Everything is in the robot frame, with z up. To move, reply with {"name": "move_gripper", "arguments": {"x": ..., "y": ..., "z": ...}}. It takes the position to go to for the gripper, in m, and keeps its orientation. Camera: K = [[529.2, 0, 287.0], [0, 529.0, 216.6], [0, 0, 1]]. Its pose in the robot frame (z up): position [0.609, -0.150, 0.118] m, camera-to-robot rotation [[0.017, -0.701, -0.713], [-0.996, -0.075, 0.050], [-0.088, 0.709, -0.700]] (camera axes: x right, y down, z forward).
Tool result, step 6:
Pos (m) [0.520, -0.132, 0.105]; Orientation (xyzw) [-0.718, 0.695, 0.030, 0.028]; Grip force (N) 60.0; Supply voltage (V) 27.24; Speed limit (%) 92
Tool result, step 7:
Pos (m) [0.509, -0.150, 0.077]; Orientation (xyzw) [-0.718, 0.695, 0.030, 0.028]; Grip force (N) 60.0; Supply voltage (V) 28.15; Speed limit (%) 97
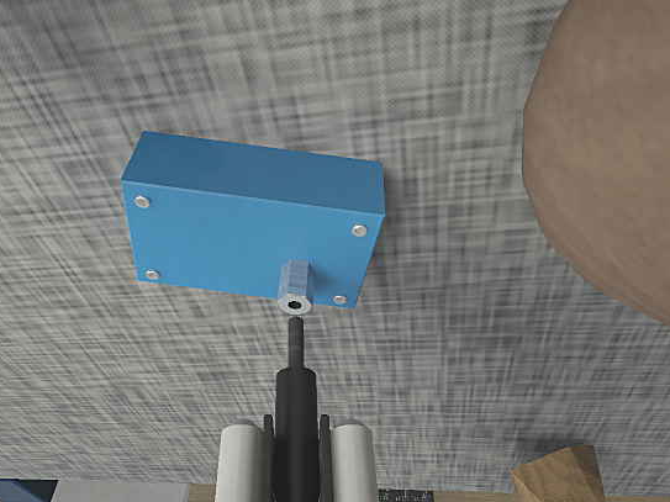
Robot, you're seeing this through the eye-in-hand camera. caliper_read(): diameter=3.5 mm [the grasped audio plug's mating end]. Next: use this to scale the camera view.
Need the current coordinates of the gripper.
[0.509, -0.150, 0.077]
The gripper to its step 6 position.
{"name": "move_gripper", "arguments": {"x": 0.520, "y": -0.132, "z": 0.105}}
